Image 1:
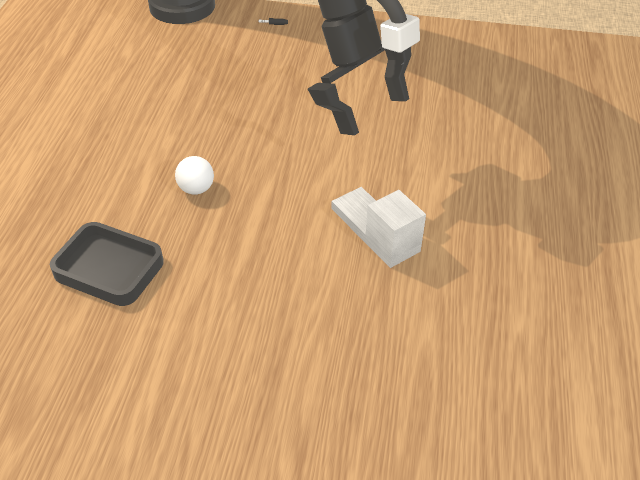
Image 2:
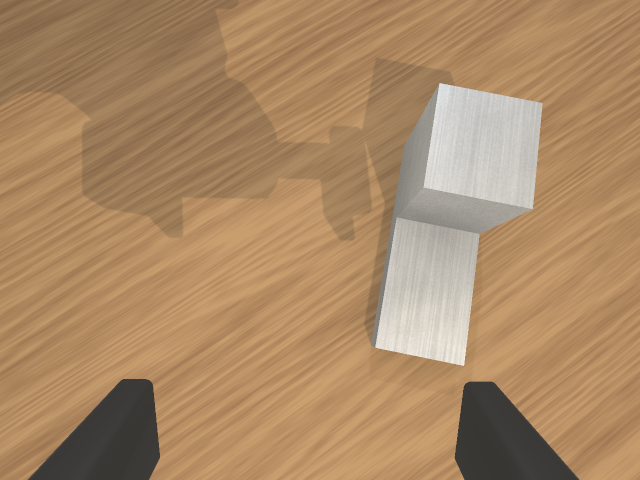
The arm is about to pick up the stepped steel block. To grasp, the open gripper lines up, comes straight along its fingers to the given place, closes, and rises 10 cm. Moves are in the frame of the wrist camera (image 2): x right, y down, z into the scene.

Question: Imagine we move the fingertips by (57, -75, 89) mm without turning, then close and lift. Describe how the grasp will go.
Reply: It's held firmly, and lifts cleanly.

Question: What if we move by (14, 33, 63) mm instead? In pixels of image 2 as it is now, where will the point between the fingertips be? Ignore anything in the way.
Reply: (348, 428)

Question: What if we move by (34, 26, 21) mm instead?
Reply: (430, 477)

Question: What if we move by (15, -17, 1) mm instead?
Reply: (374, 344)

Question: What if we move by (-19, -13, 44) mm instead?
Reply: (256, 321)

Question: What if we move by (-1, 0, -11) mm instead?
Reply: (301, 450)

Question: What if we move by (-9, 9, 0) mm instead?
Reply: (267, 464)
